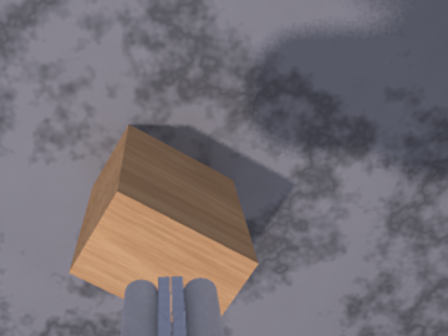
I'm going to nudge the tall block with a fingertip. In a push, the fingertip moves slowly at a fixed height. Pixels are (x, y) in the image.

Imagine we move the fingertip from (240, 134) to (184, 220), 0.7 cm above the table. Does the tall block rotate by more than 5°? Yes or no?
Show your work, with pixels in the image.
In the image, it goes mostly down.
The center of mass is at (162, 219). Projected to the push's height, it's at (162, 189).
The push's line passes right of the center of mass.
Pushing down, right of the center of mass, turns it clockwise.
Answer: Yes
